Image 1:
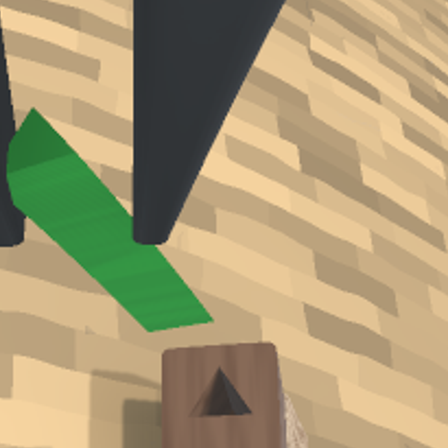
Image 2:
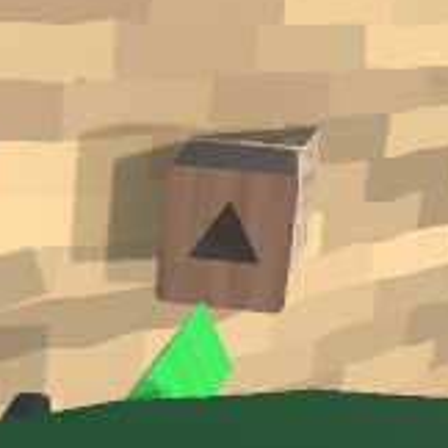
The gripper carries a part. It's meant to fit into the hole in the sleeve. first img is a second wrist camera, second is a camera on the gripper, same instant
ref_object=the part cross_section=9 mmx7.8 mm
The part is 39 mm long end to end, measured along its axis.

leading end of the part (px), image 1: [180, 309]
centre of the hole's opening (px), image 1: [219, 399]
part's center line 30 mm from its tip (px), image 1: [74, 190]
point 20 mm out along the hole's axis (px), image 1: [200, 343]
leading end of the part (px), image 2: [198, 340]
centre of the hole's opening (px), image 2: [225, 240]
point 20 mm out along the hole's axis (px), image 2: [214, 280]
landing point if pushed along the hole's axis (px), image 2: [222, 259]
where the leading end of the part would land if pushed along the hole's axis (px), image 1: [218, 414]

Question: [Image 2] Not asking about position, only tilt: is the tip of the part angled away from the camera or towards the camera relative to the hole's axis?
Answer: towards

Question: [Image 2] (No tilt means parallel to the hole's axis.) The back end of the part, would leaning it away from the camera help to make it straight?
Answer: No

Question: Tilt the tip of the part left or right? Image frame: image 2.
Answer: Left

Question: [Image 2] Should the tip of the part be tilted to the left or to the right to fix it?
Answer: The tip should be tilted to the left.

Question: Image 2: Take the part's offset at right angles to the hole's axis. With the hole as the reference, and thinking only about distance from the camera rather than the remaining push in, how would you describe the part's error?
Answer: Further from the camera than the target

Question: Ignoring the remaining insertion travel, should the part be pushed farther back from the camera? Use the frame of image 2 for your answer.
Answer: No.

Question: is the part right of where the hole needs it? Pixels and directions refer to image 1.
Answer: no
